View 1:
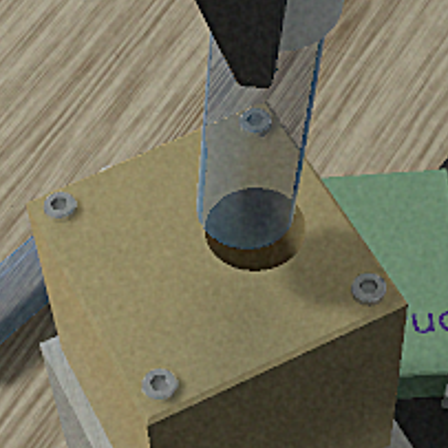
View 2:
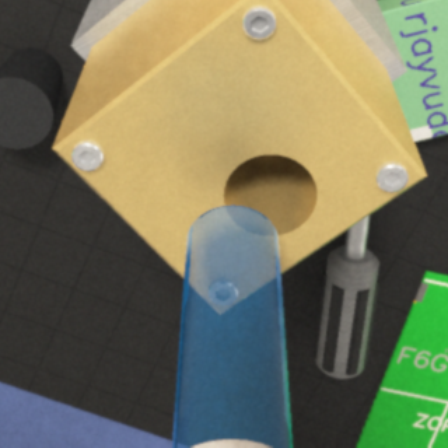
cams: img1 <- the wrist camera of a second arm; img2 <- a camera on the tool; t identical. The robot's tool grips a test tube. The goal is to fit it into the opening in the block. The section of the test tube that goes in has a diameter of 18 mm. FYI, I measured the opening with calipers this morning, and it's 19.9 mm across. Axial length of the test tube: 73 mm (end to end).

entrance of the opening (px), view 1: (255,228)
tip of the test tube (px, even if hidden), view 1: (244,210)
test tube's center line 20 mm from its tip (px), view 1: (253,146)
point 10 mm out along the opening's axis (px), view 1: (254,199)
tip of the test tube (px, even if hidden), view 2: (232,239)
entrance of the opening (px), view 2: (270,196)
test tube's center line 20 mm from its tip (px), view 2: (232,309)
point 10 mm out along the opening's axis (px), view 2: (271,220)
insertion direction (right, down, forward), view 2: [0.02, -0.42, 0.91]
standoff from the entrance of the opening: 17.2 mm
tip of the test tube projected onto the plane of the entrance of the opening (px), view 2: (233,195)
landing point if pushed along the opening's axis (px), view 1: (246,261)

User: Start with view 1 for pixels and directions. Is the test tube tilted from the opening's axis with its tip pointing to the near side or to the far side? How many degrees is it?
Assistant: 1.1 degrees to the far side

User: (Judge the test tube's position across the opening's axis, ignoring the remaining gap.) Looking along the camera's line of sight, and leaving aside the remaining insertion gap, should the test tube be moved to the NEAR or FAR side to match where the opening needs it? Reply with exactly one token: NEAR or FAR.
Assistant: FAR

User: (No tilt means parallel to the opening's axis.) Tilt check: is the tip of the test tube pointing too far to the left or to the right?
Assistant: left

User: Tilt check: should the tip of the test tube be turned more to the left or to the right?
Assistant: right
